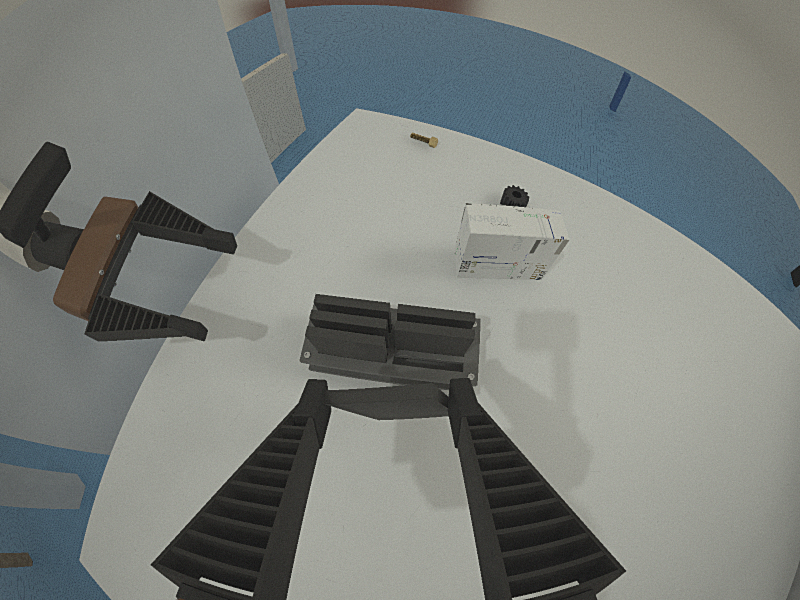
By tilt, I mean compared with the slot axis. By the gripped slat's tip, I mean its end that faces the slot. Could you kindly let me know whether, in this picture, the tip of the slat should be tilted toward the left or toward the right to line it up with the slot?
The tip should be tilted toward the left.
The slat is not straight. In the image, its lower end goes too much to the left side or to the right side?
right
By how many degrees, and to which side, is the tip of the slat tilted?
20° to the right
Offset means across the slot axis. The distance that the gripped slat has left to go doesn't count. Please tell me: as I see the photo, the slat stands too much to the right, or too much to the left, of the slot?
Too much to the left
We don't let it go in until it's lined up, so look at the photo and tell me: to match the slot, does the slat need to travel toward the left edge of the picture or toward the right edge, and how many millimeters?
Toward the right edge, 9.8 mm
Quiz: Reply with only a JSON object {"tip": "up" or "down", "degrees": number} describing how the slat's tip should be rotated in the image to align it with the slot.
{"tip": "up", "degrees": 2}
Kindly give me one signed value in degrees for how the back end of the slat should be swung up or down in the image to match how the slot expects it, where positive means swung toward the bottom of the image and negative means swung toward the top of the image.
+2°
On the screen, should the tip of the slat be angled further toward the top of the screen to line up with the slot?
Yes
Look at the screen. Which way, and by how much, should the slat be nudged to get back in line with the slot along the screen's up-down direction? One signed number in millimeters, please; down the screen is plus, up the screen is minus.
-38.7 mm
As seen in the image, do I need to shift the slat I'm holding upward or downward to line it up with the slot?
upward
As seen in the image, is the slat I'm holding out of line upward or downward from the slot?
downward
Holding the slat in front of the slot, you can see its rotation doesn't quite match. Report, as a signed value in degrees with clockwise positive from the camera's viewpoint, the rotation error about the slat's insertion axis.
-8 degrees
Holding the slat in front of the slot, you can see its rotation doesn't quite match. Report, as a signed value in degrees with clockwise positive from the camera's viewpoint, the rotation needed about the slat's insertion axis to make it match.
+8 degrees
